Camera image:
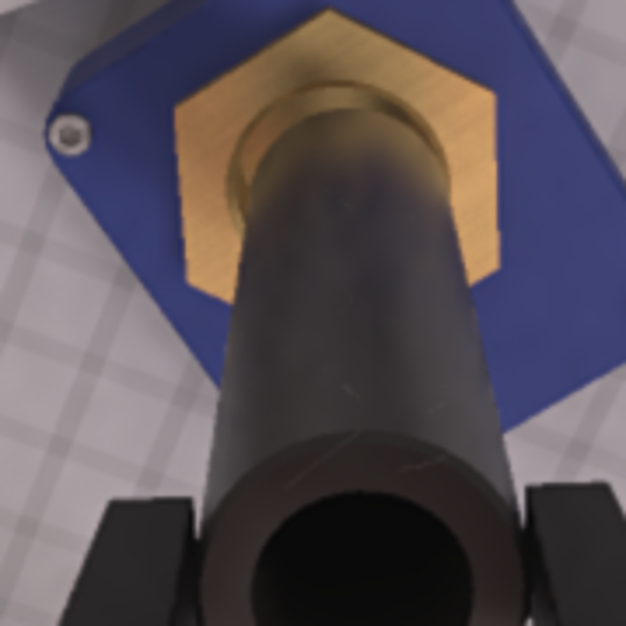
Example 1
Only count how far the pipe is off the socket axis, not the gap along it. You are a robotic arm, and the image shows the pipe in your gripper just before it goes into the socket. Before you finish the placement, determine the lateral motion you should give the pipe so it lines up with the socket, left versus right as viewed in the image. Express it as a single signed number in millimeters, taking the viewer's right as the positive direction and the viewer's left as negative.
-2 mm
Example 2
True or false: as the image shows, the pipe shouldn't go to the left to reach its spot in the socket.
False
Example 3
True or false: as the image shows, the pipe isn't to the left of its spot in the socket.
True
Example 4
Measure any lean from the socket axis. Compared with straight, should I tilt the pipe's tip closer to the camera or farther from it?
Closer to the camera.
